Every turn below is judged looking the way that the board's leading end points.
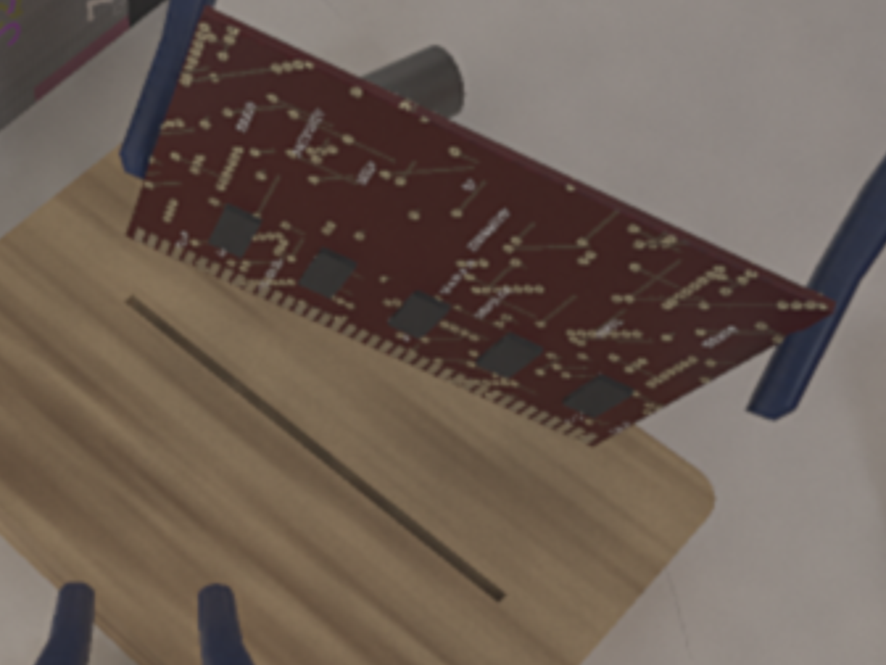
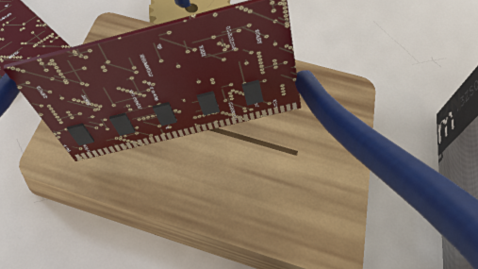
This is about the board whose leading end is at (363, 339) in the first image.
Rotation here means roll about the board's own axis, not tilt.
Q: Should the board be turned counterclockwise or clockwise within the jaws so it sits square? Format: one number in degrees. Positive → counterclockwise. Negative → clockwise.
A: -6
